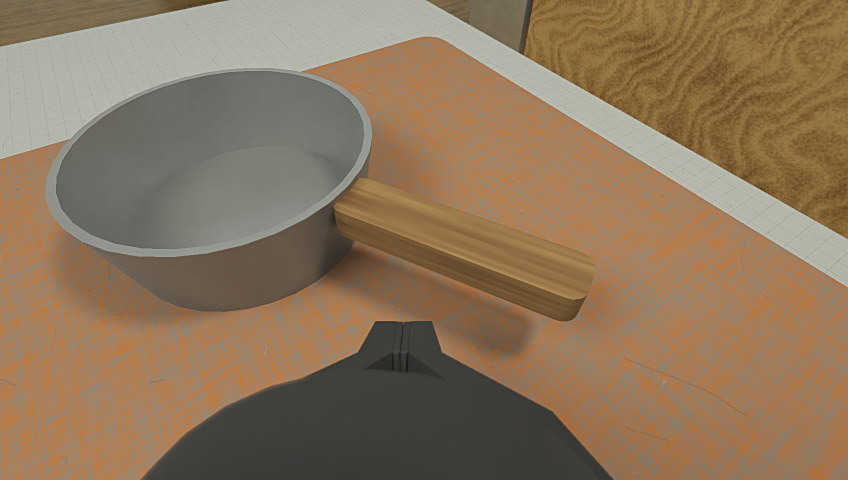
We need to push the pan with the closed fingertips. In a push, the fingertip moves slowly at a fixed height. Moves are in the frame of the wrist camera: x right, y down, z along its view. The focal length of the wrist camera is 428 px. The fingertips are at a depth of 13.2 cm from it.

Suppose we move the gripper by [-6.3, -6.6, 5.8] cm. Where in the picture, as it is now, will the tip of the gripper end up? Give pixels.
[268, 161]

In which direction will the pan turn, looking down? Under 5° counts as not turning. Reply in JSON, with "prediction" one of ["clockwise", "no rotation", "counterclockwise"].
{"prediction": "counterclockwise"}
